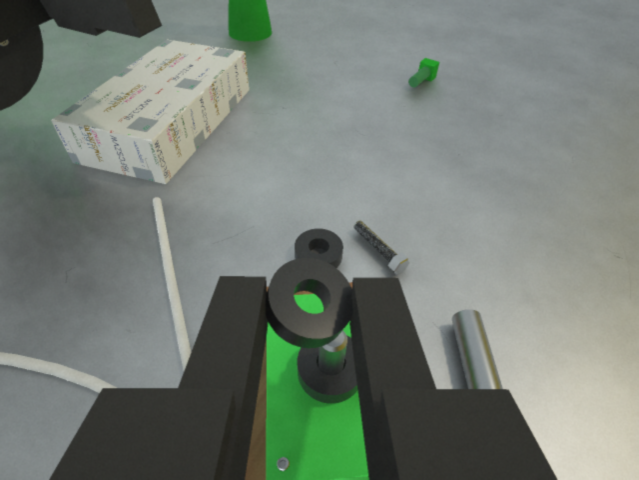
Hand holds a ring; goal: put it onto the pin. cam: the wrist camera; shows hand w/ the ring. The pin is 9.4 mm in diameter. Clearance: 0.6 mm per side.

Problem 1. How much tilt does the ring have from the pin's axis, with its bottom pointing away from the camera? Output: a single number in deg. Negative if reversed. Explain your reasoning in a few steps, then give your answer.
Bottom at (306, 307)
10 mm back along its center line: (314, 292)
If it were straight, that would be at (306, 287)
The difference has a component of 3.6 px nearer to the camera
At about 2.98 px/mm, that's 3.6 / 2.98 = 1.2 mm
Its back end leans asin(1.2 / 10) = 7° that way, so its bottom points further from the camera
Answer: 7
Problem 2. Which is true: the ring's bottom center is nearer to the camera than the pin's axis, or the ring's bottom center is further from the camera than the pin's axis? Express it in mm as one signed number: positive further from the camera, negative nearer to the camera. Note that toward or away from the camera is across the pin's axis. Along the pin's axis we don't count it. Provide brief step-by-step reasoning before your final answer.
Bottom at (306, 307), pin at (333, 337)
Gap along the axis ≈ 19.2 mm
Pushed straight on, it lands at (306, 340)
Its miss has a component of 4.6 px nearer to the camera
Scale that way ≈ 2.73 px/mm
Offset = 4.6 / 2.73 = 1.7 mm
Answer: -1.7
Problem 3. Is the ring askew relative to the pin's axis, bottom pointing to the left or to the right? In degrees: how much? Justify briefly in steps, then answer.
Bottom at (306, 307)
10 mm back along its center line: (314, 292)
If it were straight, that would be at (306, 287)
The difference has a component of 8.9 px to the right
At about 3.64 px/mm, that's 8.9 / 3.64 = 2.4 mm
Its back end leans asin(2.4 / 10) = 14° that way, so its bottom points to the left
Answer: left, 14°
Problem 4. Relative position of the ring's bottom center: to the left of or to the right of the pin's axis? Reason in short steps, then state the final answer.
Bottom at (306, 307), pin at (333, 337)
Gap along the axis ≈ 19.2 mm
Pushed straight on, it lands at (306, 340)
Its miss has a component of 27.4 px to the left
Scale that way ≈ 3.03 px/mm
Offset = 27.4 / 3.03 = 9.0 mm
Answer: left
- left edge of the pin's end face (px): (323, 336)
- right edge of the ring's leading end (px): (346, 314)
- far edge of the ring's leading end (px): (310, 271)
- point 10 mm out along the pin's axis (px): (335, 321)
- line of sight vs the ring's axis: 29°
